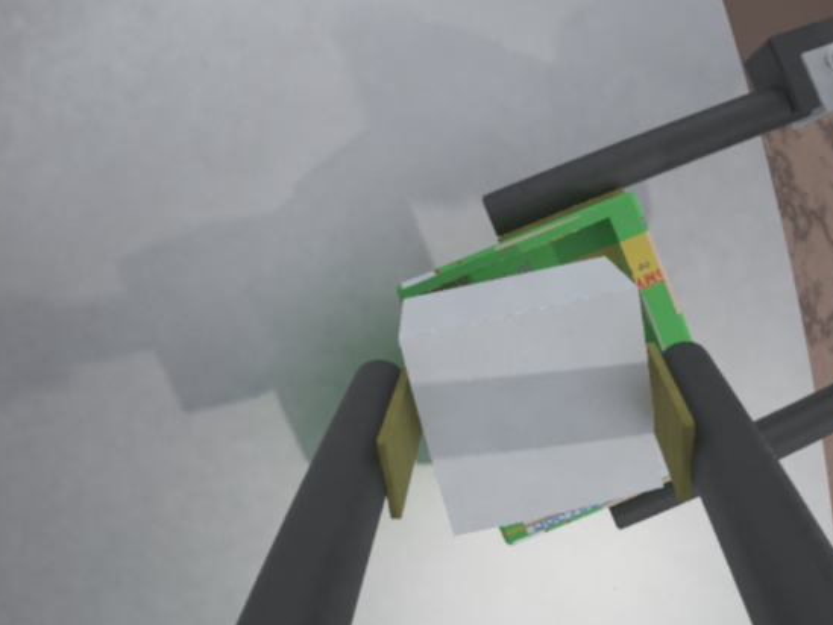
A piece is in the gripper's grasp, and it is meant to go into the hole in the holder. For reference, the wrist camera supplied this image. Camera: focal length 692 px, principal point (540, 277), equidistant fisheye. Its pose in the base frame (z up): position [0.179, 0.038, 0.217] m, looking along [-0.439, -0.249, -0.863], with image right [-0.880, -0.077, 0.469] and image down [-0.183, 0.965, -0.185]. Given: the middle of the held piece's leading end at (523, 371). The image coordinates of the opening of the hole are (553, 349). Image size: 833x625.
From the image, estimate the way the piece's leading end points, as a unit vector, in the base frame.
[-0.24, -0.47, -0.85]
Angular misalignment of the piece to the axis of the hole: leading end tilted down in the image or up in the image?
up
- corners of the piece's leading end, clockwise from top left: (403, 299), (605, 256), (631, 433), (449, 474)
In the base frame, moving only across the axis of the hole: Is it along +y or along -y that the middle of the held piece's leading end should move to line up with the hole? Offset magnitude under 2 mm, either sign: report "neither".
-y
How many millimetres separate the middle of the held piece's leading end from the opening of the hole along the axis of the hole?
Can't tell exactly when looking along the axis: roughly 0 to 15 mm. A look from the side would help.
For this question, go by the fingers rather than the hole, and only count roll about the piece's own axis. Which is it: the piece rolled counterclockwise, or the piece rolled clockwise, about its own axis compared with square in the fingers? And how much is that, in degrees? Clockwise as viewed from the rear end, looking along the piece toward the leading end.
counterclockwise, 7°
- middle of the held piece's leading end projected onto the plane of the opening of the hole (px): (522, 366)
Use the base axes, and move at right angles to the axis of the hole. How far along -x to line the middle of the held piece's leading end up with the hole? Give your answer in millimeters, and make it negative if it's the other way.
6
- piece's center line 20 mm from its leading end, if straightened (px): (528, 385)
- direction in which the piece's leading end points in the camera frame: [-0.15, -0.25, 0.96]
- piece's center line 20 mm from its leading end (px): (537, 410)
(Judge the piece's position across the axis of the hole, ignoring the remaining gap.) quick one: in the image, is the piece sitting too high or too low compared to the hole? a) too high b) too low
b
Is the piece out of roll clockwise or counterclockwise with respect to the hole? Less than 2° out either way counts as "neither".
clockwise
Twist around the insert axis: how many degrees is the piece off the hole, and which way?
10°, clockwise
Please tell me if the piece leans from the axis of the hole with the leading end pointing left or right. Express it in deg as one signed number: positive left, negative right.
5
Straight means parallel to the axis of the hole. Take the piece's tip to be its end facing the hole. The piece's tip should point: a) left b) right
b
